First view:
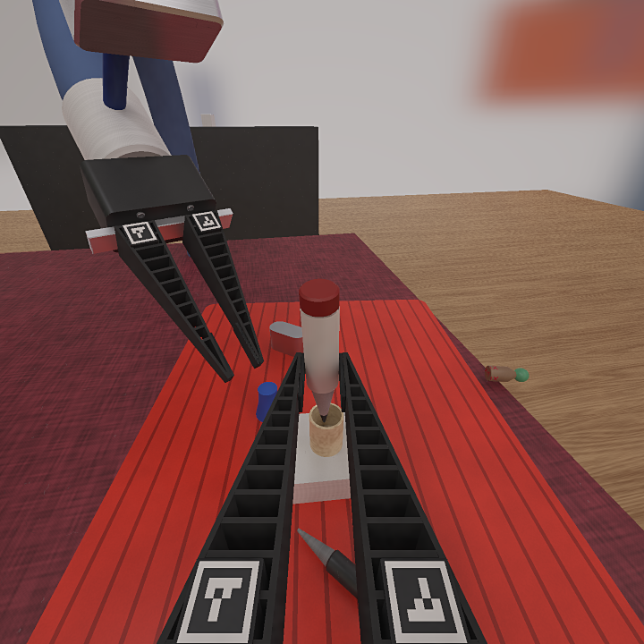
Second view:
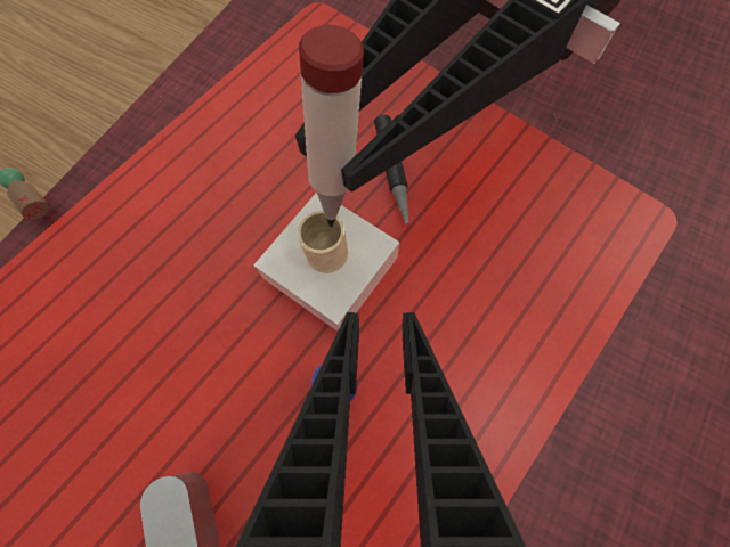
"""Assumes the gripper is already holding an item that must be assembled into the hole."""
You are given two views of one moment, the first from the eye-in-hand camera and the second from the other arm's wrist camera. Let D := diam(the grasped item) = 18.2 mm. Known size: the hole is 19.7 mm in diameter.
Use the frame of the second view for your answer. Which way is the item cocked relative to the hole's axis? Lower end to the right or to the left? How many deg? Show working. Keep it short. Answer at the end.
Lower end at [331, 225]
50 mm back along its center line: [331, 159]
If it were straight, that would be at [317, 166]
The difference has a component of 15.1 px to the right
At about 2.63 px/mm, that's 15.1 / 2.63 = 5.7 mm
Its rear end leans asin(5.7 / 50) = 7° that way, so its lower end points to the left
So: 7° left
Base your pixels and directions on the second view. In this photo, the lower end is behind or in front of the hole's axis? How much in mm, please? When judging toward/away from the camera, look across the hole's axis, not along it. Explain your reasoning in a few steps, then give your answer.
The second view: lower end at [331, 225], hole at [320, 231]
The first view: lower end at [324, 421], hole at [326, 414]
Let g be the gap along the axis, d the offset away from the second view's camera, and s the offset to the right in the second view
s ≈ 5.5 mm
In the second view it looks 1.5 mm out along the axis: 0.45 g + 0.89 d - 0.03 s = 1.5
In the first view it looks -3.9 mm out along the axis: 0.67 g - 0.4 d - 0.62 s = -3.9
Solving: g = 0.3 mm, d = 1.7 mm
So: 1.7 mm behind
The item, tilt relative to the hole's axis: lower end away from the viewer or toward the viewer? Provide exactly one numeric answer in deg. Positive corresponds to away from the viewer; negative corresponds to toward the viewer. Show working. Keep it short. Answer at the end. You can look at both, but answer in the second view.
If it were straight, the item would be seen about 27° from end-on
It's seen about 30° from end-on
Its rear end leans 30 - 27 = 3° away from the viewer, so its lower end points toward the viewer
So: -3
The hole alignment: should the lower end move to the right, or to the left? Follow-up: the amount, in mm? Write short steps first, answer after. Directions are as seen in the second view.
Lower end at [331, 225], hole at [320, 231]
Gap along the axis ≈ 0.3 mm
Pushed straight in, it lands at [331, 225]
Its miss has a component of 11.3 px to the right
Scale that way ≈ 2.07 px/mm
Offset = 11.3 / 2.07 = 5.5 mm
So: 5.5 mm left
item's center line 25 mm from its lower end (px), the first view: [323, 396]
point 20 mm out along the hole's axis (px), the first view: [326, 392]
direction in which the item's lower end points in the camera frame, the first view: [0.03, 0.78, 0.62]
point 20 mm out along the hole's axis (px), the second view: [315, 211]
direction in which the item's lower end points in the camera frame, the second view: [-0.10, 0.42, 0.90]
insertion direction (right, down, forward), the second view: [0.00, 0.35, 0.94]
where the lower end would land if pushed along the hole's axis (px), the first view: [324, 421]
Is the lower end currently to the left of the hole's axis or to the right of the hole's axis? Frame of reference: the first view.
left
